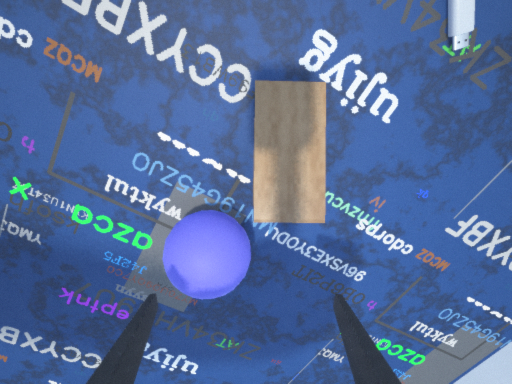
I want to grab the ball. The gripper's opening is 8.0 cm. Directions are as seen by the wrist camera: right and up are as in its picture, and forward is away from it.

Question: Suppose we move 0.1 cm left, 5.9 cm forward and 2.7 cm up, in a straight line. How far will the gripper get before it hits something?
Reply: About 2.5 cm
